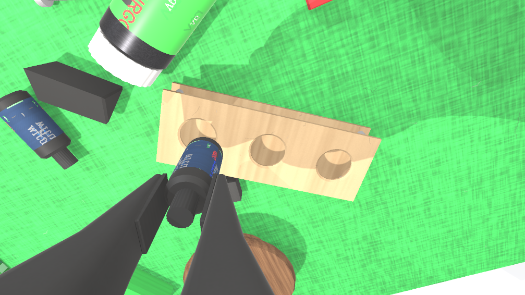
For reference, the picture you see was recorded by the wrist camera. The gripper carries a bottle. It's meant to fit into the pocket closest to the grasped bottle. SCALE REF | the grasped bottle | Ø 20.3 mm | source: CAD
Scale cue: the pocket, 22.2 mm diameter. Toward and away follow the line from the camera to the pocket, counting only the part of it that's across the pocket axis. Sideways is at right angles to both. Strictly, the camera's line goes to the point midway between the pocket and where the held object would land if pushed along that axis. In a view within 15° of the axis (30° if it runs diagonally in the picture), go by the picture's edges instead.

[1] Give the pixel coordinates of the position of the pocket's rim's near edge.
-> (204, 121)
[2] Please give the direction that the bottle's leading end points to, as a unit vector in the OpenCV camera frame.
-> [-0.01, -0.42, 0.91]
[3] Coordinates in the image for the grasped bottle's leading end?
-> (205, 152)
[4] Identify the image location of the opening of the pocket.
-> (197, 136)
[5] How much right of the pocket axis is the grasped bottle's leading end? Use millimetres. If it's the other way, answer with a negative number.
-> 8
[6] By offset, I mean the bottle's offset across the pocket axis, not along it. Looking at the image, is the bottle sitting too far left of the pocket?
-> No
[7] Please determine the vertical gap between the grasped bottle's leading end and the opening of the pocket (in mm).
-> 20 mm
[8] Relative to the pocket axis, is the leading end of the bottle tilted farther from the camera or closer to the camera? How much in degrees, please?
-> 0°
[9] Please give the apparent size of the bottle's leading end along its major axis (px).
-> 30 px
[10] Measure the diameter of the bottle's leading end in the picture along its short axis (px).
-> 26 px
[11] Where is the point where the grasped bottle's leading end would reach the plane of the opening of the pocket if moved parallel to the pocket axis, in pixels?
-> (211, 137)
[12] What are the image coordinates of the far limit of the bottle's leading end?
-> (199, 163)
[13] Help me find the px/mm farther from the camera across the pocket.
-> 1.5
